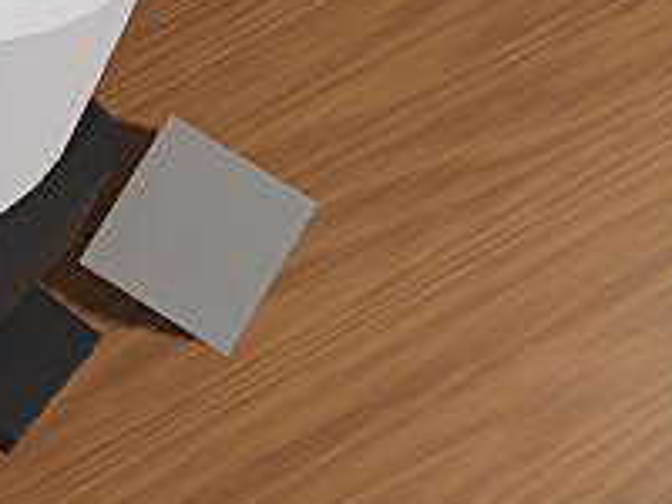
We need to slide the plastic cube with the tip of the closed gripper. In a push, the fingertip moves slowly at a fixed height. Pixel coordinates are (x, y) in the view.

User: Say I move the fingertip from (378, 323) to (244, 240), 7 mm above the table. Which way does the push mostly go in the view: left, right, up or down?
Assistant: left

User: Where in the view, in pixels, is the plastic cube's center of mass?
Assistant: (200, 236)

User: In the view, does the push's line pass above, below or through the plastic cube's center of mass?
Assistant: Above it

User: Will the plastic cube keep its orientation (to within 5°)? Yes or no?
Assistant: No
